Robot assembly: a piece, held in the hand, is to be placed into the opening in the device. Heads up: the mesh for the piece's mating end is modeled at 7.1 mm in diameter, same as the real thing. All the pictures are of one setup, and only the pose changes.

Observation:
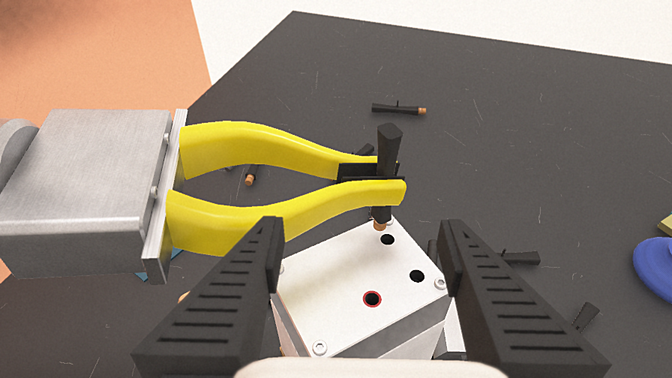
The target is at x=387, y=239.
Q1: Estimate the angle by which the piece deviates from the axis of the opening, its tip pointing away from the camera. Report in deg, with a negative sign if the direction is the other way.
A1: 0

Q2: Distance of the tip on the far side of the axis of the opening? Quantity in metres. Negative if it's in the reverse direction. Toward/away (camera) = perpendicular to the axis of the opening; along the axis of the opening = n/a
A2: +0.0024
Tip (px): x=379, y=226
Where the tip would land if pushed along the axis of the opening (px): x=378, y=234

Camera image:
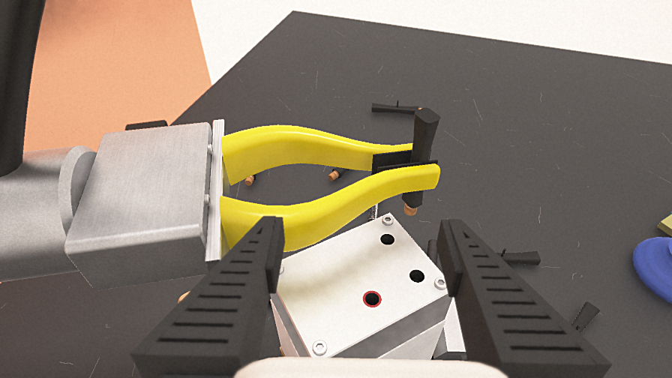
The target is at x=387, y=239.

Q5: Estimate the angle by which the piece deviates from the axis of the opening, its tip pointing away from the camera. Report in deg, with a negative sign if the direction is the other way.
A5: 0

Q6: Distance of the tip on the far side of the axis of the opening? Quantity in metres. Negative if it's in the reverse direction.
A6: +0.0160
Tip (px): x=410, y=211
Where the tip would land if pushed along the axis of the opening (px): x=408, y=220
